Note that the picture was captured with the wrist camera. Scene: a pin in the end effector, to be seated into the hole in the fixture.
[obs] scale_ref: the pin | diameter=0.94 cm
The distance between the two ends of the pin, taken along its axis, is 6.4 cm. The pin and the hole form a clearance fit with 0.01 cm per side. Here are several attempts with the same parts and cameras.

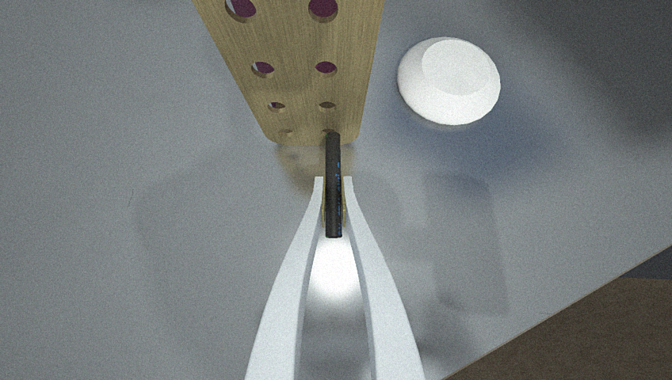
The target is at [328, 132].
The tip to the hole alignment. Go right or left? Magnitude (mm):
2.8 mm left
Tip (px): [332, 135]
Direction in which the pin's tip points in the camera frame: [-0.01, -0.96, 0.28]

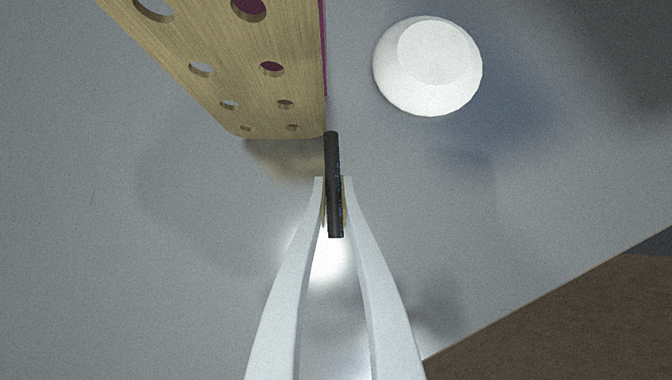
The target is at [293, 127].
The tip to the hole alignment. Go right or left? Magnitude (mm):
22.4 mm left
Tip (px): [330, 133]
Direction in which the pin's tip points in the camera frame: [-0.05, -0.98, 0.18]

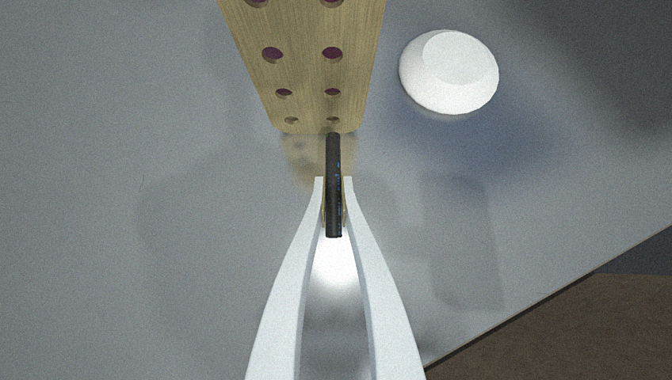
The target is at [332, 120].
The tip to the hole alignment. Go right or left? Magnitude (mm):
0.0 mm
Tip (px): [332, 135]
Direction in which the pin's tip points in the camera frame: [-0.01, -0.96, 0.28]

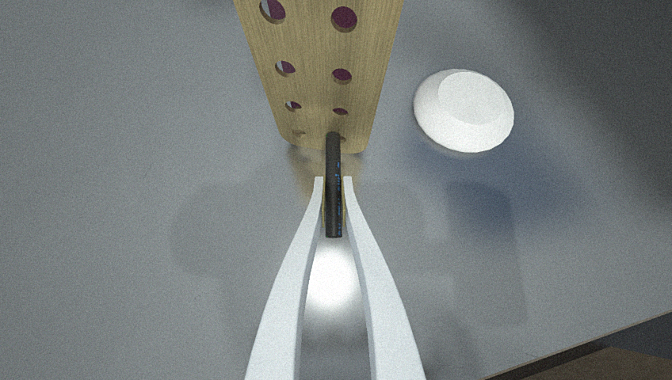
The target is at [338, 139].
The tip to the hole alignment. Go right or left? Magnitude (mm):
4.3 mm right
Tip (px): [332, 135]
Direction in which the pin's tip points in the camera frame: [-0.01, -0.96, 0.28]

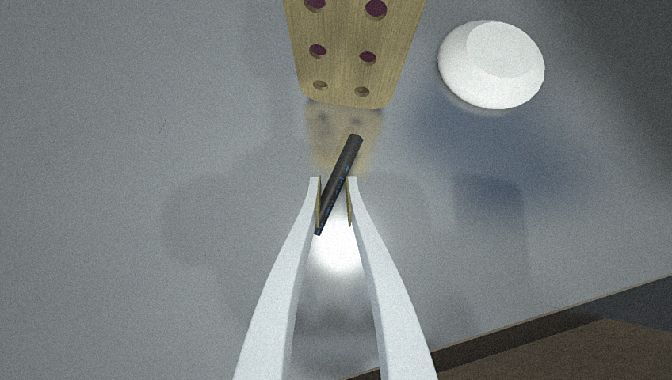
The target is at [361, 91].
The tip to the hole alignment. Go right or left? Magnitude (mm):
1.3 mm left
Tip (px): [356, 137]
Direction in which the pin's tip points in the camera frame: [0.41, -0.90, 0.15]

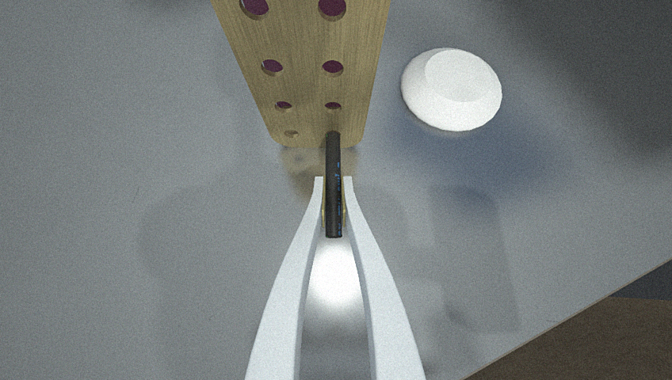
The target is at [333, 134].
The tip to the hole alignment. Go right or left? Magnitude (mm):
0.1 mm right
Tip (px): [332, 135]
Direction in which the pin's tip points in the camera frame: [-0.01, -0.96, 0.28]

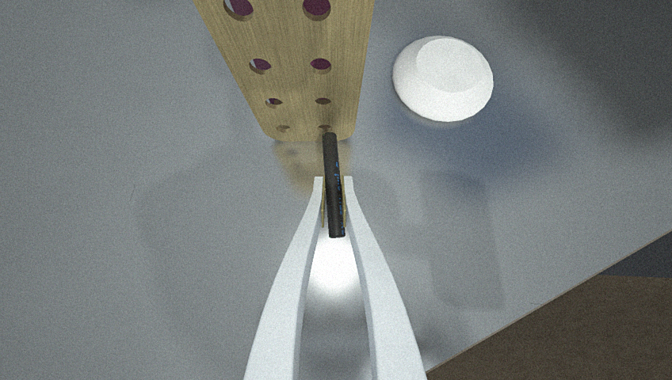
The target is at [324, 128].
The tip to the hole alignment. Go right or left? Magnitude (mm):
2.8 mm left
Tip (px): [329, 135]
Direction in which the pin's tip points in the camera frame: [-0.08, -0.95, 0.30]

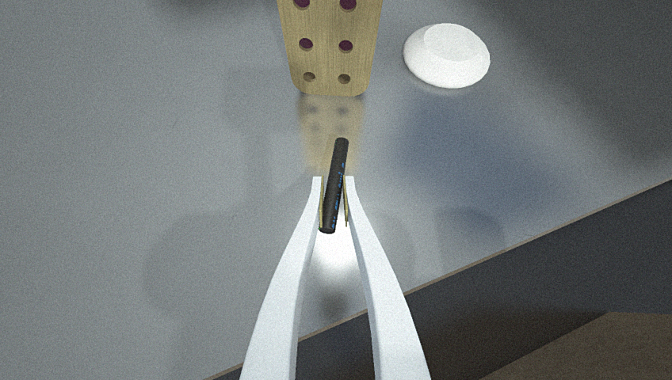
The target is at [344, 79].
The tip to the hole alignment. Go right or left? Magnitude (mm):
1.4 mm left
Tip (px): [342, 141]
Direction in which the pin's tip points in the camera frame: [0.14, -0.84, 0.52]
